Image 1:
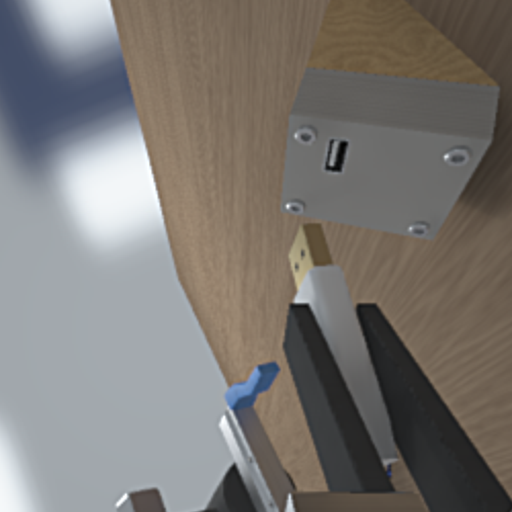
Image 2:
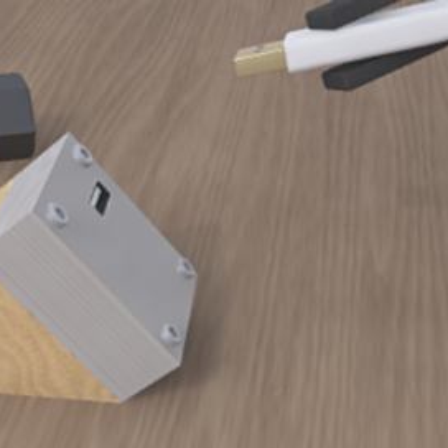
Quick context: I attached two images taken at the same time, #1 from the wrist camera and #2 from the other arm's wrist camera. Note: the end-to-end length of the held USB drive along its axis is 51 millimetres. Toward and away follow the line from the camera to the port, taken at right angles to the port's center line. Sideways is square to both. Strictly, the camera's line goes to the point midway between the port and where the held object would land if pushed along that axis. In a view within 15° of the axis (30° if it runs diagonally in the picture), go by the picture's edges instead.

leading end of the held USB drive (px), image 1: x=303, y=239
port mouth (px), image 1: x=336, y=156
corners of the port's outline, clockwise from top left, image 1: x=330, y=138, x=349, y=141, x=341, y=172, x=324, y=170
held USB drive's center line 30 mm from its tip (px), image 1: x=337, y=359
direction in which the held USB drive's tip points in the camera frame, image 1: [-0.10, -0.89, 0.44]
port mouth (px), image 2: x=100, y=198
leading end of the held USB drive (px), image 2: x=237, y=64
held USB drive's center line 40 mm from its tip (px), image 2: x=409, y=27
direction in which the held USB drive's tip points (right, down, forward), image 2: [-0.96, 0.13, 0.24]
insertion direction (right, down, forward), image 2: [-0.75, 0.45, 0.48]
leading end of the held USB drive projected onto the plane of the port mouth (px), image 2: x=108, y=166
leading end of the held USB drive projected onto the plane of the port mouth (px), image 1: x=342, y=108
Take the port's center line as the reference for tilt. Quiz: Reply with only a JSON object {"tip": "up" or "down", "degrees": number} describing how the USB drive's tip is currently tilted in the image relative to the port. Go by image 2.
{"tip": "up", "degrees": 25}
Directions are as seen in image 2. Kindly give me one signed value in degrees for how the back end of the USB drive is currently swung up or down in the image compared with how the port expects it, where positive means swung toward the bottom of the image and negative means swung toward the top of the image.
+25°
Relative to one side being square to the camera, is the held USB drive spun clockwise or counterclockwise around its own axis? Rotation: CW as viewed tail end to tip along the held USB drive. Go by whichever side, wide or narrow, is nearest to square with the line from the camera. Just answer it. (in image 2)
counterclockwise
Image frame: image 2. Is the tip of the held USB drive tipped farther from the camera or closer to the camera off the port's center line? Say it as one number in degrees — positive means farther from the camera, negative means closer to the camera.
-7
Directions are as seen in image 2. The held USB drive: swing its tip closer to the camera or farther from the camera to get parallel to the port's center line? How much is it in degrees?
farther, 7 degrees
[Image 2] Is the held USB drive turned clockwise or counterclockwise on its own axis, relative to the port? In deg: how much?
clockwise, 9 degrees
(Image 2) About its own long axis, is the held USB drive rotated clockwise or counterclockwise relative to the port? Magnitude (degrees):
clockwise, 9 degrees
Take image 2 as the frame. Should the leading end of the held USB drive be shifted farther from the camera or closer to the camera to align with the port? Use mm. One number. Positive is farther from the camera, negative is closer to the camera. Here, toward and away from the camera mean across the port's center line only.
-16
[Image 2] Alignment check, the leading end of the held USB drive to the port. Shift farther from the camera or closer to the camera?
closer
